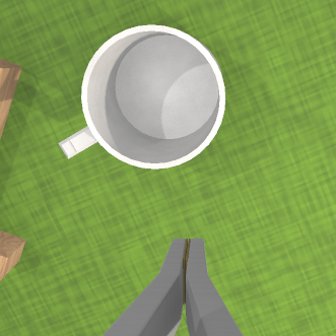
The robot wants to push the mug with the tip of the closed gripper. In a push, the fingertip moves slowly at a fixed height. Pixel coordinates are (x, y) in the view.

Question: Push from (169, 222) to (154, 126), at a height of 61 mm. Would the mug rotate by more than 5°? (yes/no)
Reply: no
